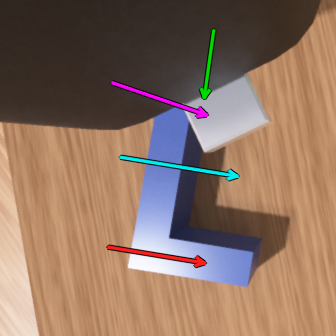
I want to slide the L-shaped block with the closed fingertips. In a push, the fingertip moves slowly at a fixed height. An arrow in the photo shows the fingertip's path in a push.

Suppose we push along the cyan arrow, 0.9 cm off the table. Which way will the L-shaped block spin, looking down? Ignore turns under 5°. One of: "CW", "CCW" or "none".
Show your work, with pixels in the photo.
The push goes from (121, 157) to (236, 176).
In the photo, it goes mostly right.
The center of mass is at (186, 195).
The push's line passes above the center of mass.
Pushing right, above the center of mass, turns it clockwise.
Answer: CW
